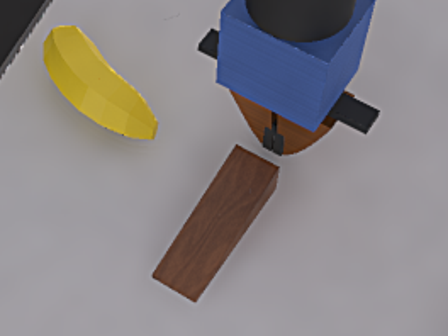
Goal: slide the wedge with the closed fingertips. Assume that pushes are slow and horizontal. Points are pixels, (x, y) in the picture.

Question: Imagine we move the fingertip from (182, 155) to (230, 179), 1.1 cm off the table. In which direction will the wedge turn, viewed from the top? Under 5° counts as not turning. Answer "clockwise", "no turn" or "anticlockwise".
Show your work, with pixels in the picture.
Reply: In the picture, it goes mostly right.
The center of mass is at (226, 210).
The push's line passes above the center of mass.
Pushing right, above the center of mass, turns it clockwise.
Answer: clockwise
